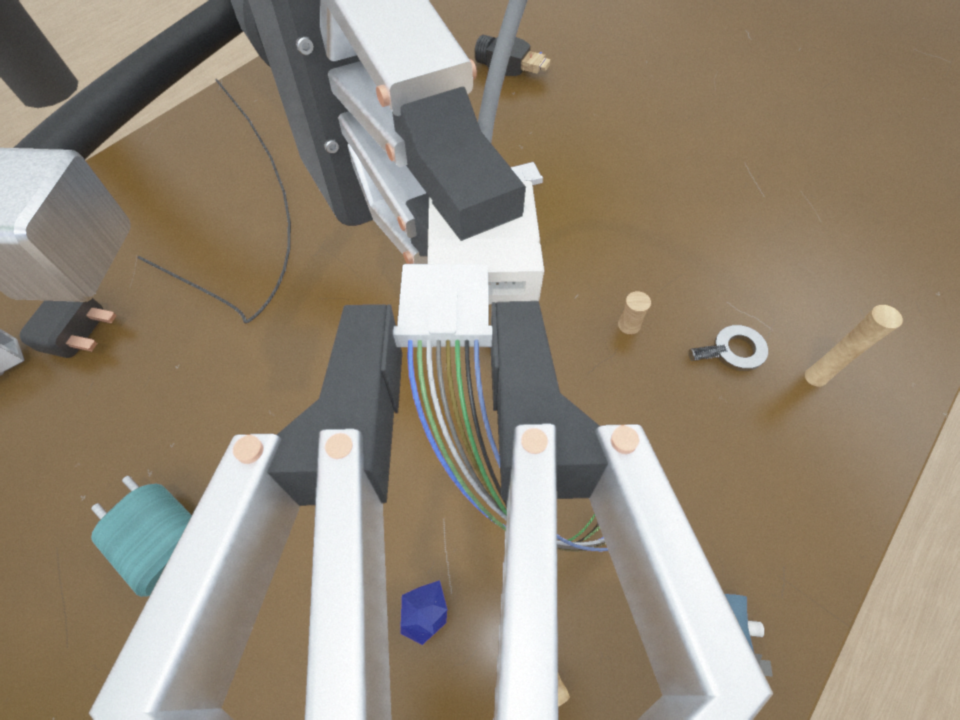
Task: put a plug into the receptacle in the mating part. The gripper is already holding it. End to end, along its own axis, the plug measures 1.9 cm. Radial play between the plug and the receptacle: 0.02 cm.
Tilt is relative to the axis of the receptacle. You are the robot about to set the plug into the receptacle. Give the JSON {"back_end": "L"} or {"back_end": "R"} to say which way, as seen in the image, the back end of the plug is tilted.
{"back_end": "L"}
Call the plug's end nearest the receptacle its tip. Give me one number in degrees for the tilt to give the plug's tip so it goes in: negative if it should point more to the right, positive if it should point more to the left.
+2.0°
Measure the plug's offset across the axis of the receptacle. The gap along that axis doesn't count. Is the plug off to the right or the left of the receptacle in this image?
The left
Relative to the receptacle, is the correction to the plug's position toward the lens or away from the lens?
Away from the lens
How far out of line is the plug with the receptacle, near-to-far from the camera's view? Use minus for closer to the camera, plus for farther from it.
-8 mm
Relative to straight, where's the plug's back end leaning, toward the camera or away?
It's leaning away from the camera.
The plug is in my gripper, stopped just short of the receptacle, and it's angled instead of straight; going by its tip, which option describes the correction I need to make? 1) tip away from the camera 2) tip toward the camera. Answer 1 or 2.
1
